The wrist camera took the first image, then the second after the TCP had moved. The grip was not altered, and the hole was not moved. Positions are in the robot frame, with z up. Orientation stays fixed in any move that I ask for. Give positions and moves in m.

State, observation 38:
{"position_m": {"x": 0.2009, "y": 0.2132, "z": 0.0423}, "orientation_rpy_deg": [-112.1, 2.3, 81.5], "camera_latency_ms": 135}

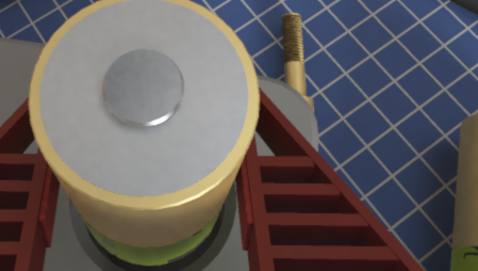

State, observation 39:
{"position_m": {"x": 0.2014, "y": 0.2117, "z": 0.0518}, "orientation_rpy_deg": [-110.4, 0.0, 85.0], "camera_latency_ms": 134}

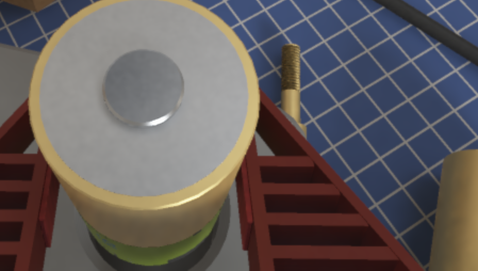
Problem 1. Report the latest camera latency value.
134 ms
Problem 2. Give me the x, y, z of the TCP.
{"x": 0.2014, "y": 0.2117, "z": 0.0518}
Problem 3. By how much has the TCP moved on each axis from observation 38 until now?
{"x": 0.0005, "y": -0.0015, "z": 0.0095}
